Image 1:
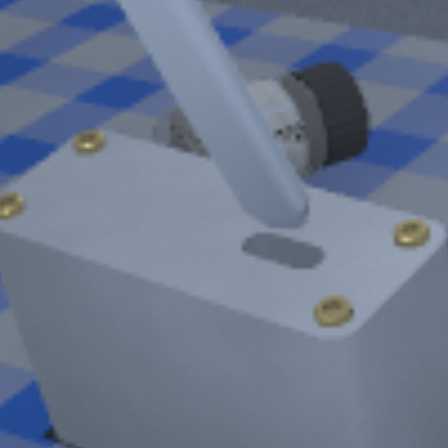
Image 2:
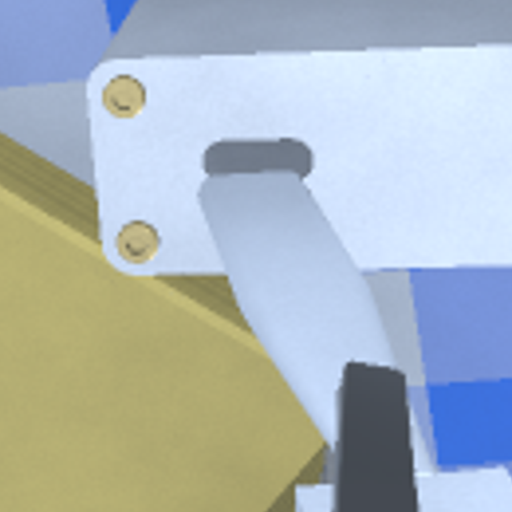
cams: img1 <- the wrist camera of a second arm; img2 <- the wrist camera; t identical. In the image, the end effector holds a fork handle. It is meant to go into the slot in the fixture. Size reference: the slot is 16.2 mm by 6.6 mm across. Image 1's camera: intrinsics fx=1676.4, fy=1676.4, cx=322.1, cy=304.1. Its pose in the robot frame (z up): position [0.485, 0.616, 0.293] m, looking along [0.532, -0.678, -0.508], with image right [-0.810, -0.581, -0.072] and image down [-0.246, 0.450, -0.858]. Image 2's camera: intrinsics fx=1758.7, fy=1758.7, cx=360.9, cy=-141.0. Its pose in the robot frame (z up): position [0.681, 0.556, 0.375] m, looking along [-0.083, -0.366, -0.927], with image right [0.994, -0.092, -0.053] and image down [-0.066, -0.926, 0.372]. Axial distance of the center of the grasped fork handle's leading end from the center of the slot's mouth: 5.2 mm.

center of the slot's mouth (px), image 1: (283, 250)
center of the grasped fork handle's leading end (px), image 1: (286, 222)
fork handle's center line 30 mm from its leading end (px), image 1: (201, 75)
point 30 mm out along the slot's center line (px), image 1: (249, 98)
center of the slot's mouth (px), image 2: (257, 161)
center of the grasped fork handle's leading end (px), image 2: (247, 184)
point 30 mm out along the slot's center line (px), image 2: (229, 252)
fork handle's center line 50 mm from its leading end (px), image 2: (306, 301)
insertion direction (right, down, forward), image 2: [0.06, -0.22, 0.97]
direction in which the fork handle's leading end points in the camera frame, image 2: [-0.20, -0.08, 0.98]
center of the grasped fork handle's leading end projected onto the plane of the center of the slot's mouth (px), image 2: (252, 169)
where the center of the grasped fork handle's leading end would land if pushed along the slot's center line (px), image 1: (292, 247)

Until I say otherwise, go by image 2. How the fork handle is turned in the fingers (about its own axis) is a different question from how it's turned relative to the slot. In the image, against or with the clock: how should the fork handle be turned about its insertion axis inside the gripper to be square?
with the clock

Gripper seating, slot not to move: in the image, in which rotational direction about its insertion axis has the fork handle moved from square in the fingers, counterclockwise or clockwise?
Counterclockwise

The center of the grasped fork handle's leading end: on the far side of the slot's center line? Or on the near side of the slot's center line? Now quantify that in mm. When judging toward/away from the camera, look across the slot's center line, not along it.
far side, 1.6 mm

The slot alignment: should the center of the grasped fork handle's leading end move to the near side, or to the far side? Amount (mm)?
near side, 1.6 mm

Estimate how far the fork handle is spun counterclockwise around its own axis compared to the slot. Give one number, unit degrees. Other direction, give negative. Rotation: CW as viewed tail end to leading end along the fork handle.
-3

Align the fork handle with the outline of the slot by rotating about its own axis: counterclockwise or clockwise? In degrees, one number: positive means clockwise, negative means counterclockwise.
-3

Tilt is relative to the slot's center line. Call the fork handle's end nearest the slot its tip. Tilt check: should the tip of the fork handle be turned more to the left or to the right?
right

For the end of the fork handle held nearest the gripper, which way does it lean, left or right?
right

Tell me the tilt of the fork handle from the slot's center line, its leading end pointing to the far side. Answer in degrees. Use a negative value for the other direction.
12

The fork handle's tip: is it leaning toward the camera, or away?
away

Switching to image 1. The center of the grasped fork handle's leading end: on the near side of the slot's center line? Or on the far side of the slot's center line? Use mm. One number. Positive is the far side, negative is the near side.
0.3

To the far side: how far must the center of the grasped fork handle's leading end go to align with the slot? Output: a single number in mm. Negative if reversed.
-0.3

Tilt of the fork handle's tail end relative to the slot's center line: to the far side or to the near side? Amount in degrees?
far side, 6°

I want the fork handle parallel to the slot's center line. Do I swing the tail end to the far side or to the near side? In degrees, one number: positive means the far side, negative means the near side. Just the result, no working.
-6

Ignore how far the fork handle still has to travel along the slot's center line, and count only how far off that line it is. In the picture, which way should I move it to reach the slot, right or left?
left

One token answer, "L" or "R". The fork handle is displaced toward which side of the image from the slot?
R
